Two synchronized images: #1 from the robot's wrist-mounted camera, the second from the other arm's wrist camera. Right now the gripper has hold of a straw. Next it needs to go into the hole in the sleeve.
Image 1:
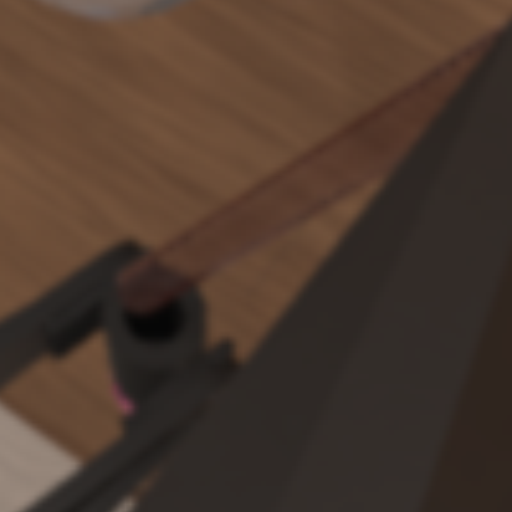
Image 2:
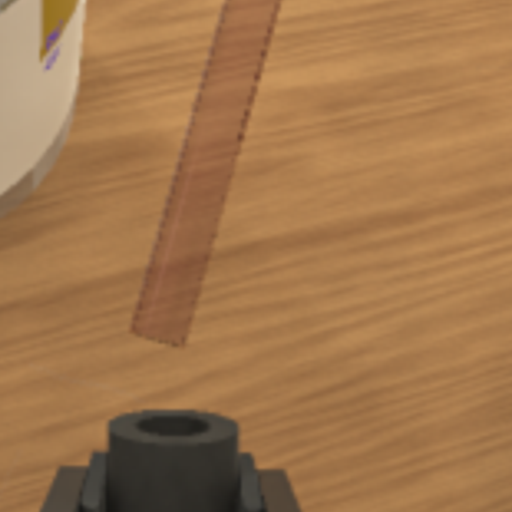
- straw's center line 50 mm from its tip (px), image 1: [304, 188]
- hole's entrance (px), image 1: [154, 315]
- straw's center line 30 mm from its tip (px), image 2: [232, 72]
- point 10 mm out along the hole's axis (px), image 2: [174, 333]
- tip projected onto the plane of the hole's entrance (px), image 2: [155, 427]
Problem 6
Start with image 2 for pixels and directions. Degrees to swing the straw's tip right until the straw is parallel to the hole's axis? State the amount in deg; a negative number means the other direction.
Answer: 14.6
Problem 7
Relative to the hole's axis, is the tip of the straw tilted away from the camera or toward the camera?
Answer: toward
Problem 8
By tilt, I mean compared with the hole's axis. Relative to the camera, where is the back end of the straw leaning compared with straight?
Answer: Away from the camera
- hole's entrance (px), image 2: [173, 425]
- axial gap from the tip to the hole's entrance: 9.4 mm
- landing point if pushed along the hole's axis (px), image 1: [141, 308]
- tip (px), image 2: [156, 340]
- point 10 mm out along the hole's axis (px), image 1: [153, 295]
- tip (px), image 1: [139, 289]
